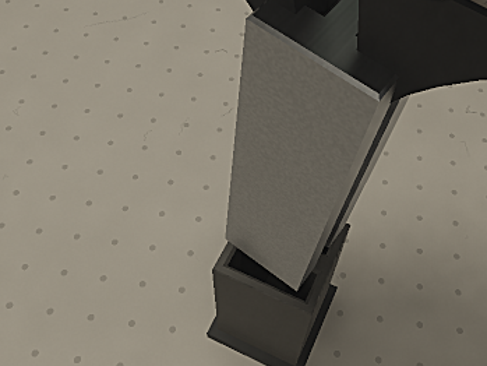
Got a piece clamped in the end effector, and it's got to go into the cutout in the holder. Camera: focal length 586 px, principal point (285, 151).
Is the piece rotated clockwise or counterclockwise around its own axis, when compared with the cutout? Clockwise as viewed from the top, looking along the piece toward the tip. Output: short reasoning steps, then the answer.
Across its tip, its midline runs from (253, 210) to (319, 256)
Matched to the cutout, that would run from (249, 215) to (322, 250)
So it's rolled about 11° clockwise
=> clockwise

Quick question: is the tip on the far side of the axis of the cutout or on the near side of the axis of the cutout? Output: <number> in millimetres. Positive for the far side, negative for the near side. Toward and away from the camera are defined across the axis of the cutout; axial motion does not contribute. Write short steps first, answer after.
Tip at (285, 233), cutout at (283, 246)
Gap along the axis ≈ 8.9 mm
Pushed straight in, it lands at (283, 245)
Its miss has a component of 0.3 px to the far side
Scale that way ≈ 3.01 px/mm
Offset = 0.3 / 3.01 = 0.1 mm
=> 0.1

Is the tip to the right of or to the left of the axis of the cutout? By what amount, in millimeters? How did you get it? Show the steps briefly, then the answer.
Tip at (285, 233), cutout at (283, 246)
Gap along the axis ≈ 8.9 mm
Pushed straight in, it lands at (283, 245)
Its miss has a component of 0.1 px right
Scale that way ≈ 3.27 px/mm
Offset = 0.1 / 3.27 = 0.0 mm
=> 0.0 mm

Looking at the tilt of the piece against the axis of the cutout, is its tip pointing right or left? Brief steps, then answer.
Tip at (285, 233)
50 mm back along its center line: (313, 141)
If it were straight, that would be at (300, 135)
The difference has a component of 14.0 px right
At about 4.5 px/mm, that's 14.0 / 4.5 = 3.1 mm
Its top leans asin(3.1 / 50) = 4° that way, so its tip points left
=> left

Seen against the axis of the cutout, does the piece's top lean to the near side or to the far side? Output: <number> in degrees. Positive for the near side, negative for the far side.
1

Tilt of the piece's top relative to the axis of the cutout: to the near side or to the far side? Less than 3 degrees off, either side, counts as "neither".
neither

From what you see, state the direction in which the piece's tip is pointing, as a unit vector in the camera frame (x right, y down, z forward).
[-0.13, 0.52, 0.84]

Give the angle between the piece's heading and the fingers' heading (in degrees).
7 degrees

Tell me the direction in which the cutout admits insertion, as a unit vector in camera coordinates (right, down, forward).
[-0.07, 0.55, 0.83]
